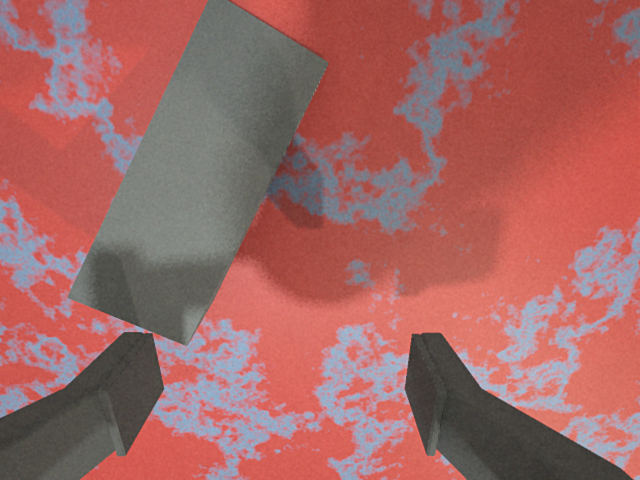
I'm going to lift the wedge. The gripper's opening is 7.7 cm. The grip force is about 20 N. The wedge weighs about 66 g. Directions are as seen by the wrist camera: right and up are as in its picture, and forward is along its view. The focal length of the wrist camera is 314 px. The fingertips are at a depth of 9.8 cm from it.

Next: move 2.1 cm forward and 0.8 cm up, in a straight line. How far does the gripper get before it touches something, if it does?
About 1.3 cm

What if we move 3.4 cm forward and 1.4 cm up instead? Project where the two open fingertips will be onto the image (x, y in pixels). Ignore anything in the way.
(201, 296) and (385, 296)

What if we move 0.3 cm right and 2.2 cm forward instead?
(197, 338) and (399, 339)

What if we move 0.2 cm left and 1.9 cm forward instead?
(178, 341) and (387, 341)
